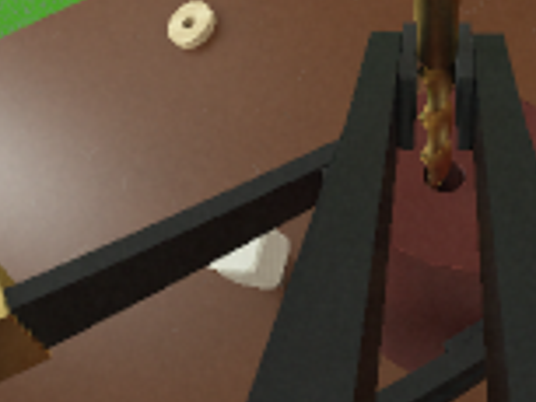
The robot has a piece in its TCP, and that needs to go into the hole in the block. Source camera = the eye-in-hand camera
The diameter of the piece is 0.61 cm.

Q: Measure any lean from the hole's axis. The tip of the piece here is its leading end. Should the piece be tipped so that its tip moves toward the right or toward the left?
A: Its tip should move toward the left.
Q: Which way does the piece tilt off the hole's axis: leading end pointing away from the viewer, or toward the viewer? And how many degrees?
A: away, 15°
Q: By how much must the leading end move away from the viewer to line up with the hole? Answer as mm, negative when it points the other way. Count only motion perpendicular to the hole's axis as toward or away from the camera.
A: 0.4
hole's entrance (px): (444, 175)
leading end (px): (435, 173)
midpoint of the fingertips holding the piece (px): (436, 54)
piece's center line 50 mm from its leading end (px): (437, 31)
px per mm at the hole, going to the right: 5.1
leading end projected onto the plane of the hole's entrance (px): (435, 176)
